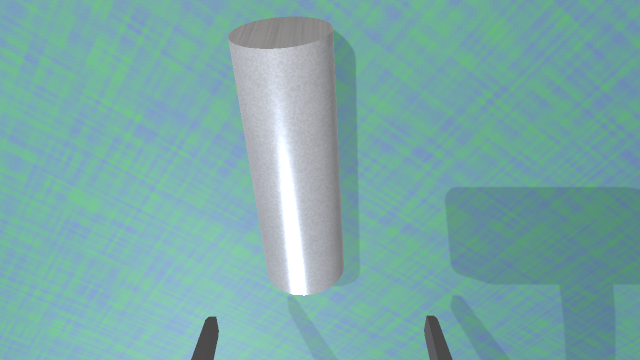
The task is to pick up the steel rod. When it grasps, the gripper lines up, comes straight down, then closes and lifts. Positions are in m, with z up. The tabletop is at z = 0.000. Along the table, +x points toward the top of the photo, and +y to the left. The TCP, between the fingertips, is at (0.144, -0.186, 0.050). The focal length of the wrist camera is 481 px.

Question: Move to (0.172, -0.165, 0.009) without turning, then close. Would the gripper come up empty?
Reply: No
